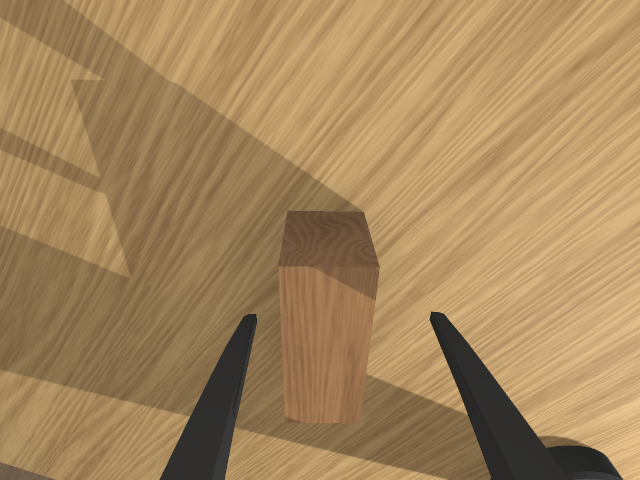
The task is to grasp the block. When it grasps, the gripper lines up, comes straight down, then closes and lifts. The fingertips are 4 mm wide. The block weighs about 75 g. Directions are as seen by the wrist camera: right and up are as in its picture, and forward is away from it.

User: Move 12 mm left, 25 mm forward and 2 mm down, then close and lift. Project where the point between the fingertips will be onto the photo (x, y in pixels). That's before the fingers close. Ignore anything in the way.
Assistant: (314, 309)

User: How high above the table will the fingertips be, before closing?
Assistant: 15 mm

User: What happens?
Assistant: It's held firmly, and lifts cleanly.

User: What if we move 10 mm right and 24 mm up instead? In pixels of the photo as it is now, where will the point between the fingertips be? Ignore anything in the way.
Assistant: (368, 254)
